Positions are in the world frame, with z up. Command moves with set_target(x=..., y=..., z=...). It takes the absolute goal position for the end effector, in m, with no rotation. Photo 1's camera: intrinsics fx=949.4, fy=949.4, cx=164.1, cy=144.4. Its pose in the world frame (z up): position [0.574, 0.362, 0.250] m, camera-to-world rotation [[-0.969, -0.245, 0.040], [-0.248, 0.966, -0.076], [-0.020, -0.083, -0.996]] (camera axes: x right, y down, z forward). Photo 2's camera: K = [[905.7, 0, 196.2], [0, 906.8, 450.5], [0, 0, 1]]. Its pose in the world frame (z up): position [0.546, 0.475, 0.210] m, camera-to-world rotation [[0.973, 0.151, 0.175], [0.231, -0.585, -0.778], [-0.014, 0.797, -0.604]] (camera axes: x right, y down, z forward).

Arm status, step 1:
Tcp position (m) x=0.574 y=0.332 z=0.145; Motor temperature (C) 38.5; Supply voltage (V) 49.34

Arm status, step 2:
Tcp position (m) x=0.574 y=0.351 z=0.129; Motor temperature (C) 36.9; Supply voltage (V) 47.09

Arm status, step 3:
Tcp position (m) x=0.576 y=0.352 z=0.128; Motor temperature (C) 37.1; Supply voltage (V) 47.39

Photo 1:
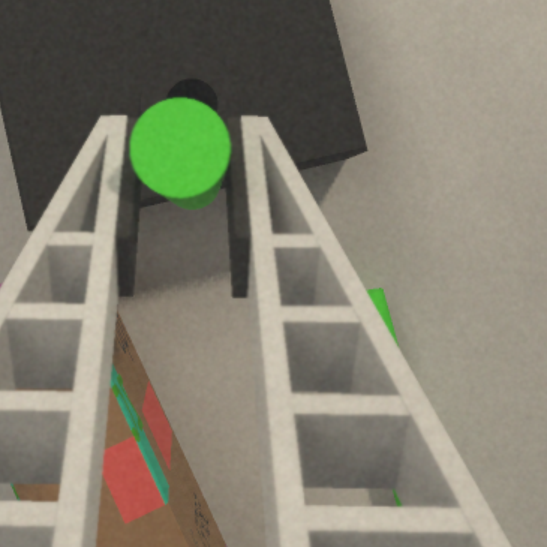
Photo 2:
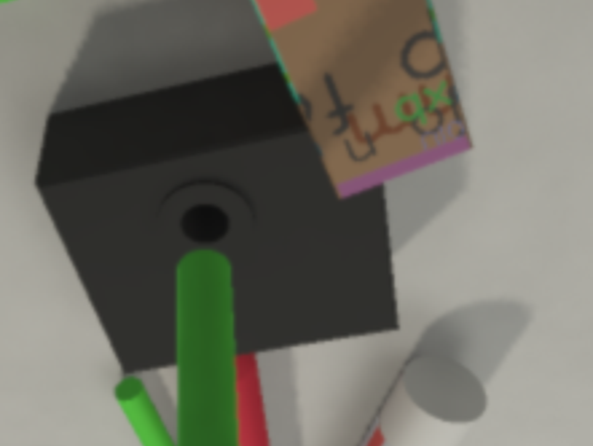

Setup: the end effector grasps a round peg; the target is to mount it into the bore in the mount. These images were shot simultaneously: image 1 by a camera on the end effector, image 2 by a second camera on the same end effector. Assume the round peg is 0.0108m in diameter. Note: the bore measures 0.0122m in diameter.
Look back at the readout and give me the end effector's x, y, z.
x=0.576 y=0.352 z=0.128
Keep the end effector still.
set_target(x=0.576, y=0.352, z=0.128)
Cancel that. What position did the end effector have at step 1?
x=0.574 y=0.332 z=0.145
